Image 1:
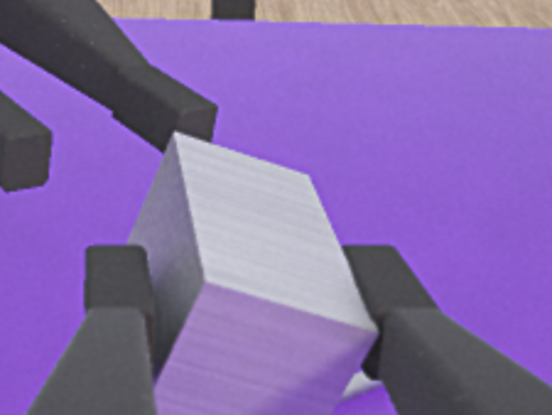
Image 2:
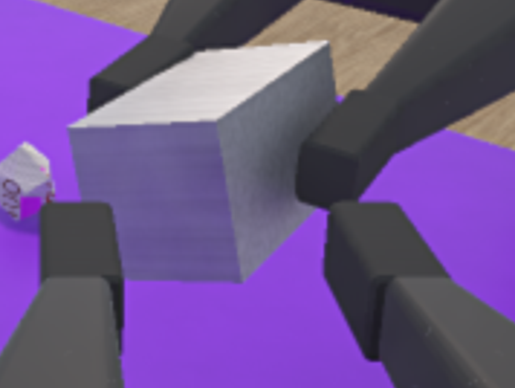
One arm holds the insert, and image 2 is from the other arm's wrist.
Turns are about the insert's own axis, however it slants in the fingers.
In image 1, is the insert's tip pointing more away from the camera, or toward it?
Away

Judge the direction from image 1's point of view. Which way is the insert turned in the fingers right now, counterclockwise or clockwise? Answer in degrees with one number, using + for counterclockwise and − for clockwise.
-19.2
